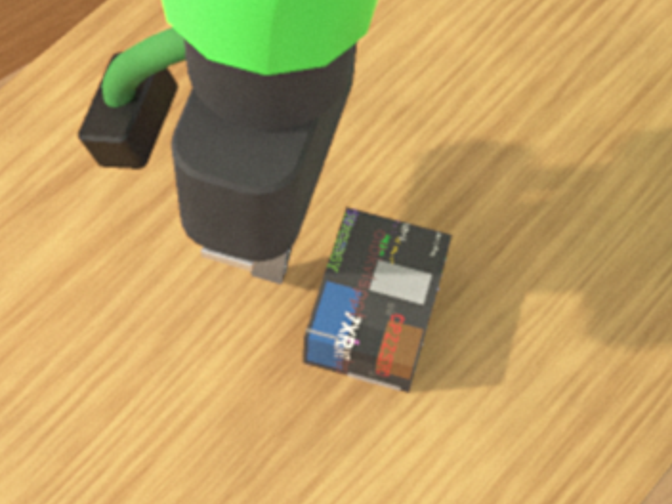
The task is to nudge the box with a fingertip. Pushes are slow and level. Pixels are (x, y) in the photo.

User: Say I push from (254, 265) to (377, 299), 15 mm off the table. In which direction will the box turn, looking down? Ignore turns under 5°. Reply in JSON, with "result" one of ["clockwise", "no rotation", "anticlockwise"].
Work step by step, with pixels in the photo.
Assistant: In the photo, it goes mostly right.
The center of mass is at (377, 299).
The push's line passes through the center of mass.
Pushing right, through the center of mass, slides it with almost no turn.
Answer: {"result": "no rotation"}
